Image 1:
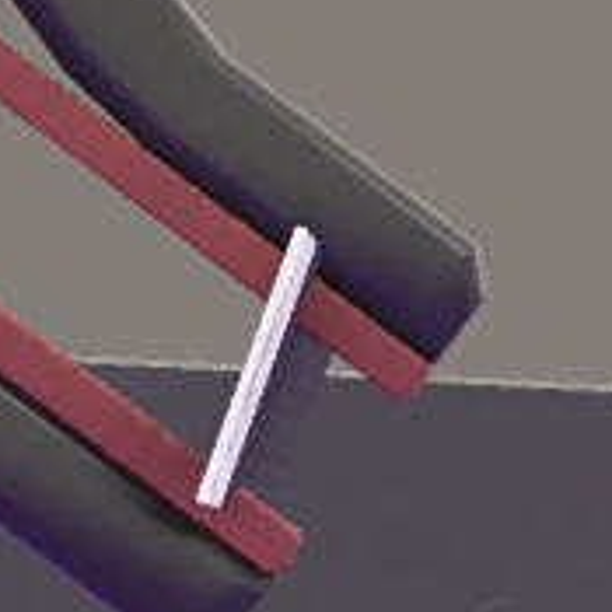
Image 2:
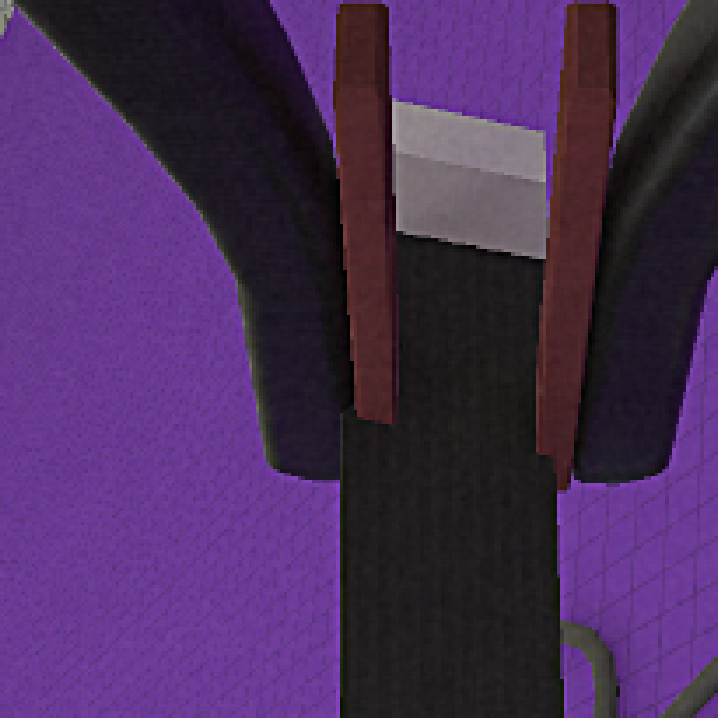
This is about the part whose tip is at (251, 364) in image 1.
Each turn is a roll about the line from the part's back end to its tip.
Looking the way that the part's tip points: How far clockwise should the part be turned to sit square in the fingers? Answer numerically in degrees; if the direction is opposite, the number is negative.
-16.8

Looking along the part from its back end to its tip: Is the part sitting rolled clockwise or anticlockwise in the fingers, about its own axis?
Clockwise

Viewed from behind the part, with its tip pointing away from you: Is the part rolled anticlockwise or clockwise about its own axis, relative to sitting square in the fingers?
Clockwise

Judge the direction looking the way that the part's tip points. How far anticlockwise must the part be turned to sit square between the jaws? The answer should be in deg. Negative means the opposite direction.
16.8

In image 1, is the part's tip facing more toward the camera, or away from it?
Toward
